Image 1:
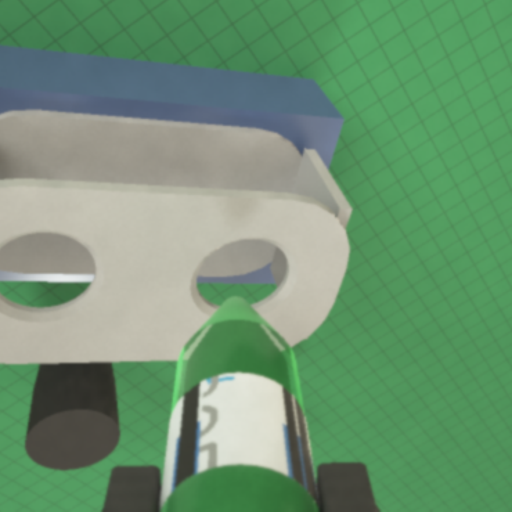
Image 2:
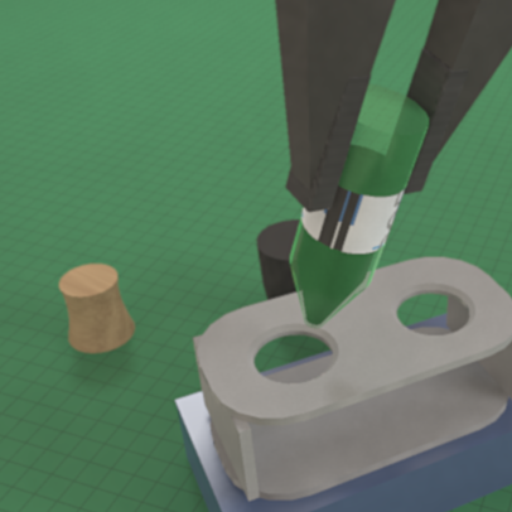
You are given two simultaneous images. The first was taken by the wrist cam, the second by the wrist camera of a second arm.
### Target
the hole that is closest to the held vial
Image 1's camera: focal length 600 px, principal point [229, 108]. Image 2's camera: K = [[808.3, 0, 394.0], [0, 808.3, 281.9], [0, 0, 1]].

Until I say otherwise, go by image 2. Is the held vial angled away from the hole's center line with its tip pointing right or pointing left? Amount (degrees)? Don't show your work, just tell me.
left, 16°
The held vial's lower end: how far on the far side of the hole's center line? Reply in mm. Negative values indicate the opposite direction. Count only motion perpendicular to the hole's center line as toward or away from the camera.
-1.3
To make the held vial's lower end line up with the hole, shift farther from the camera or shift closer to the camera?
farther
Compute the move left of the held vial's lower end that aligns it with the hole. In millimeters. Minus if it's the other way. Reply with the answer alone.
6.0
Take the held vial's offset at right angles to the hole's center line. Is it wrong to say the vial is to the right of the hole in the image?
No
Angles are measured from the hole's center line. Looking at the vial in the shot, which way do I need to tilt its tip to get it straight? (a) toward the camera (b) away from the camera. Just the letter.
a
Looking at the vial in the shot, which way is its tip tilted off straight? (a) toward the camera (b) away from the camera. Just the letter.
b
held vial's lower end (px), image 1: [235, 307]
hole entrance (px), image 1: [244, 281]
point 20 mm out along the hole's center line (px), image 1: [266, 352]
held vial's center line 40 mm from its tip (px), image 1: [238, 473]
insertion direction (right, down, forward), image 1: [-0.20, -0.45, 0.87]
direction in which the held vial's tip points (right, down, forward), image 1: [0.00, -0.27, 0.96]
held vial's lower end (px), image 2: [313, 321]
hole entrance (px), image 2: [293, 352]
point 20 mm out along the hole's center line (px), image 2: [288, 294]
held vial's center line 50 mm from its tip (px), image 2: [364, 163]
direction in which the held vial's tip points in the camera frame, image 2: [-0.29, 0.75, 0.60]
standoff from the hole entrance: 11.4 mm
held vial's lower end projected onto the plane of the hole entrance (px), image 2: [315, 353]
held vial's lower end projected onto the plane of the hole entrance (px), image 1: [225, 269]
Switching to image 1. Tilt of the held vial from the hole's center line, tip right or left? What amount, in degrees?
right, 8°
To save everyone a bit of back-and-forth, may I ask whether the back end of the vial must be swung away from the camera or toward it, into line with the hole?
Away
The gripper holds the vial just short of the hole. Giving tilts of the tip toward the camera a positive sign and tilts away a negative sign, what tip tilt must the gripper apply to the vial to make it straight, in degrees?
+14°
